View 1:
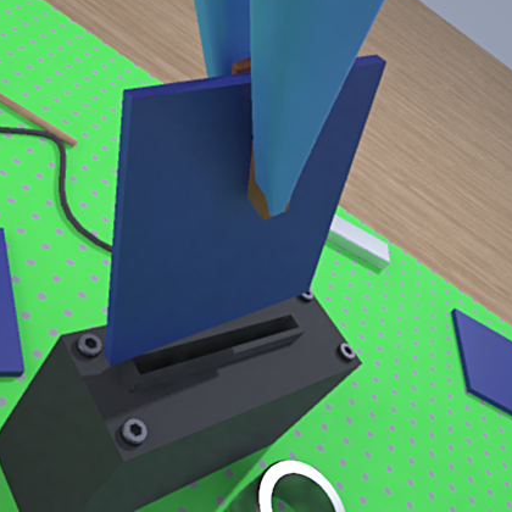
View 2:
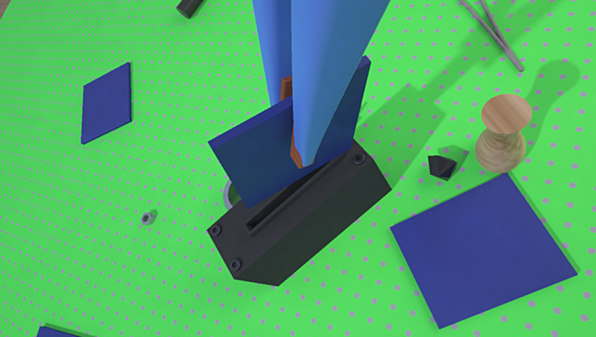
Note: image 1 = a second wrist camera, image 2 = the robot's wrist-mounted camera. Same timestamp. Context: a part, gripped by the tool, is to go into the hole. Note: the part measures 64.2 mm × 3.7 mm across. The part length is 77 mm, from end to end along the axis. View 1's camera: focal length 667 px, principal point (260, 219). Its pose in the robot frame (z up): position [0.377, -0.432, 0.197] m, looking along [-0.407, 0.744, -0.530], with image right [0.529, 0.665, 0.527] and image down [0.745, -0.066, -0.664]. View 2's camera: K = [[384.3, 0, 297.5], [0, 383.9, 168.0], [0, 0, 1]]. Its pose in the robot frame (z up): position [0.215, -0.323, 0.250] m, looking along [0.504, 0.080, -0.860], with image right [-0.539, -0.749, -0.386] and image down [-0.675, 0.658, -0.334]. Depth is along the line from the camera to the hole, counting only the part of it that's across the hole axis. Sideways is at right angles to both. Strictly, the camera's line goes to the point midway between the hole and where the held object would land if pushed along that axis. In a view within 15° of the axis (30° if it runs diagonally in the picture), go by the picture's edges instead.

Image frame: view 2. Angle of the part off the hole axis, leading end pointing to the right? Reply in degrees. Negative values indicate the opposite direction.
-21
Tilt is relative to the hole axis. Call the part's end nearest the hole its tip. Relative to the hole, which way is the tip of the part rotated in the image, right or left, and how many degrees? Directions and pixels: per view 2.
Left, 21 degrees
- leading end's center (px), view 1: (215, 321)
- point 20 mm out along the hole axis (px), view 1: (261, 300)
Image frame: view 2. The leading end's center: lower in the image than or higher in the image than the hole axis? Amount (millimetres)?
3.9 mm higher
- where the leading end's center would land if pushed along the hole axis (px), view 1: (198, 341)
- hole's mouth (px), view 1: (225, 340)
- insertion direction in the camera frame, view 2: [0.39, 0.33, 0.86]
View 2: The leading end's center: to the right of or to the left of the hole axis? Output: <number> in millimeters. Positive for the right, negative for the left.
9.0
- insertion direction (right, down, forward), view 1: [-0.53, 0.66, 0.53]
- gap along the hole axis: 10.0 mm
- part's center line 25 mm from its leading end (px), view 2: (297, 157)
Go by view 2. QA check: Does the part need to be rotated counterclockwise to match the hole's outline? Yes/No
Yes
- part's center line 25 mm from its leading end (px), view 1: (229, 255)
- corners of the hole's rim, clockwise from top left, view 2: (245, 224), (332, 147), (338, 154), (249, 231)
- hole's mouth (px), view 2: (290, 189)
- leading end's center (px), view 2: (298, 175)
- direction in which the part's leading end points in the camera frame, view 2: [0.03, 0.36, 0.93]
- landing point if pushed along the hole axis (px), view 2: (305, 181)
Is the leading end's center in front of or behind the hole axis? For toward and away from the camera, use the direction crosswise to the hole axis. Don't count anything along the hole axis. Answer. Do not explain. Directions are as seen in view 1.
in front
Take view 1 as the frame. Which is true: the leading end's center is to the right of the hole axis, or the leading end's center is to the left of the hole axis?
left
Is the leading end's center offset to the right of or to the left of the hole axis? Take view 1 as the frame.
left
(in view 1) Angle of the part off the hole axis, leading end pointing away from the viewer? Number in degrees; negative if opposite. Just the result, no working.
10
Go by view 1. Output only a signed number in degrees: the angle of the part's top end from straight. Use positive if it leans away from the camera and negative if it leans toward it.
-10
